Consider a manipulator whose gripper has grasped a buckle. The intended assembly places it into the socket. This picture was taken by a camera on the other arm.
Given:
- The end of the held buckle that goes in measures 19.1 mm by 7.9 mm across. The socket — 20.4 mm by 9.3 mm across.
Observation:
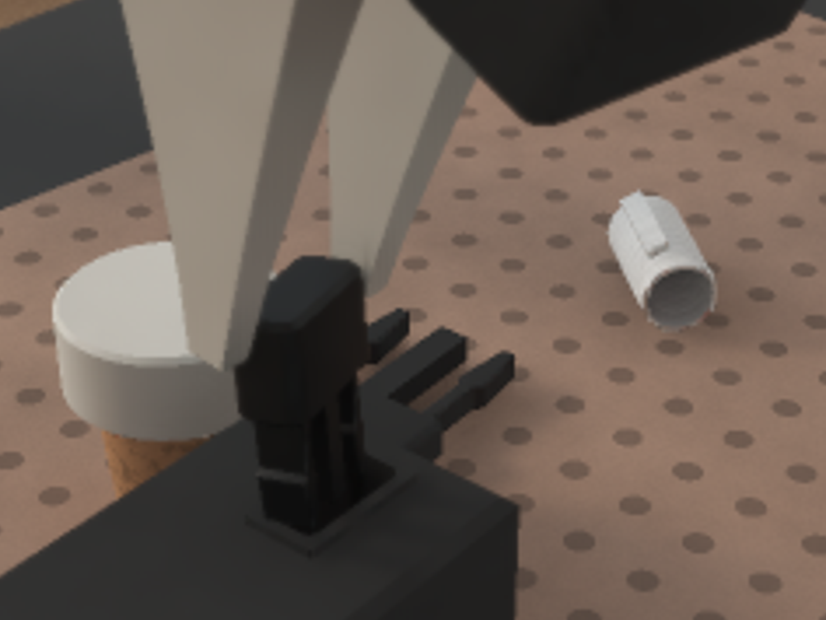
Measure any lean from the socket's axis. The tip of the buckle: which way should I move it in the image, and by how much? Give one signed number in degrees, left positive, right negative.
3°
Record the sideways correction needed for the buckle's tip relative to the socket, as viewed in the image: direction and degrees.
Left, 3°
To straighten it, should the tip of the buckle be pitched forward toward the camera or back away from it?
The tip should be pitched back away from the camera.
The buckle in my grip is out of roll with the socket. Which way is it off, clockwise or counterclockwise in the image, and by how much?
Counterclockwise, by 15°.
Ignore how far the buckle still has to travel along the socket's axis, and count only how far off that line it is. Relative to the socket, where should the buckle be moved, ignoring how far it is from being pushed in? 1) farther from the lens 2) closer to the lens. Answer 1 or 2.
1
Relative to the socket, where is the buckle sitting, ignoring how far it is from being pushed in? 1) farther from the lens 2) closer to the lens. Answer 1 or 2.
2
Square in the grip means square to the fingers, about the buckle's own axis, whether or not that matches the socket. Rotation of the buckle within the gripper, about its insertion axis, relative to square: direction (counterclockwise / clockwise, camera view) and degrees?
counterclockwise, 14°
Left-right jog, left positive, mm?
-2 mm
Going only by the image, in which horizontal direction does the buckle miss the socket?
Leftward
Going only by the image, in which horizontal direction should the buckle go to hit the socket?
Rightward
